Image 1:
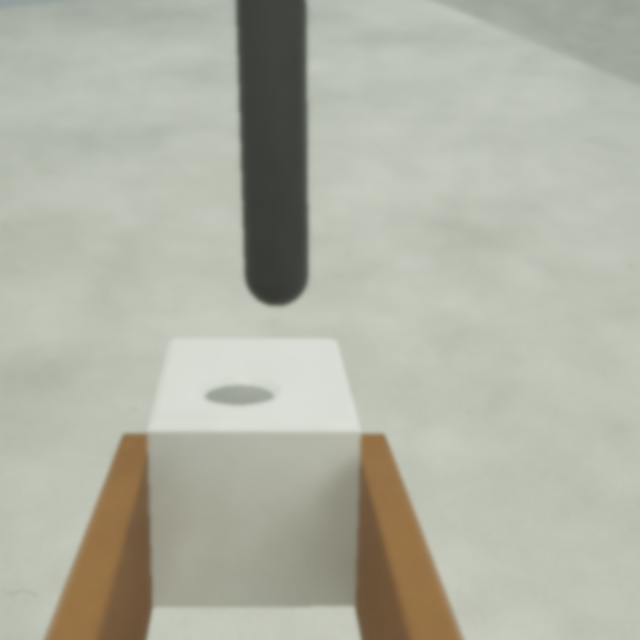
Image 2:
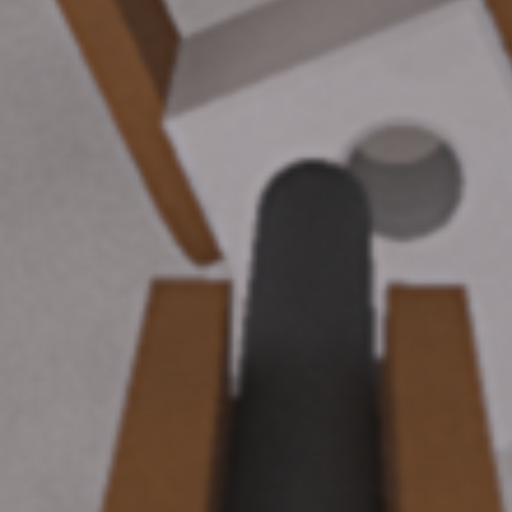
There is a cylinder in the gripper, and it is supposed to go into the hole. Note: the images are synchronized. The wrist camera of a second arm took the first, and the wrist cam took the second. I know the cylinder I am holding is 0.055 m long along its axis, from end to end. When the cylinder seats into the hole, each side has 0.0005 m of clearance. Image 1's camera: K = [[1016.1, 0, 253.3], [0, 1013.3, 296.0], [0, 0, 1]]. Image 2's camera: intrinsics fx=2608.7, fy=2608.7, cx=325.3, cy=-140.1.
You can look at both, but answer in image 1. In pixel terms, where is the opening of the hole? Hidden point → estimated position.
(239, 390)

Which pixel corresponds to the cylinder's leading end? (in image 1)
(277, 304)

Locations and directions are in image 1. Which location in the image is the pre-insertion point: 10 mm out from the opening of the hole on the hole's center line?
(238, 296)

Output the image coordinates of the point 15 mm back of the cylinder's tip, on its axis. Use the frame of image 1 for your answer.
(274, 149)

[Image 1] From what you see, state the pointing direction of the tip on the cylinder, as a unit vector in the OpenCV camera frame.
[0.03, 0.94, 0.33]

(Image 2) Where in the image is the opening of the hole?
(403, 187)

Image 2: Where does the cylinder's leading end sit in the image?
(314, 201)

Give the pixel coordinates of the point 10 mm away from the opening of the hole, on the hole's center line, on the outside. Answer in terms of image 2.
(408, 245)

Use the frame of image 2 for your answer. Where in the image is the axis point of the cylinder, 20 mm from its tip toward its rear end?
(310, 309)

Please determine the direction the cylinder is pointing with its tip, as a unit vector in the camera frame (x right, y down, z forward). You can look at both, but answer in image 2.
[0.00, -0.12, 0.99]

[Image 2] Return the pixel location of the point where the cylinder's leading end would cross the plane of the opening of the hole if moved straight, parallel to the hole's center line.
(315, 143)

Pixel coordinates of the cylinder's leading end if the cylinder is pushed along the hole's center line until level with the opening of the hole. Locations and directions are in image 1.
(276, 406)

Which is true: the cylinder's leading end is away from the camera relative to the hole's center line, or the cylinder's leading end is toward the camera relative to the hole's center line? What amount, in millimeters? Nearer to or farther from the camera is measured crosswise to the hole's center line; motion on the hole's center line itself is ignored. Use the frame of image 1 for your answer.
4 mm toward

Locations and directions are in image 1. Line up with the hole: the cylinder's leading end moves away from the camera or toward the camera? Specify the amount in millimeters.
4 mm away

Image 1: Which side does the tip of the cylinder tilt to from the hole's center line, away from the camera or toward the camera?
Away

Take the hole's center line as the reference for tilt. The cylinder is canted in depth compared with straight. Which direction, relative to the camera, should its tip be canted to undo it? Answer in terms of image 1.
Toward the camera

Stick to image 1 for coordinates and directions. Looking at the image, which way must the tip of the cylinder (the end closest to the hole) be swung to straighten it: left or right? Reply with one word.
left

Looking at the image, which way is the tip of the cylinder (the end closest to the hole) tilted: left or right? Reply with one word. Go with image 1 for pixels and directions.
right
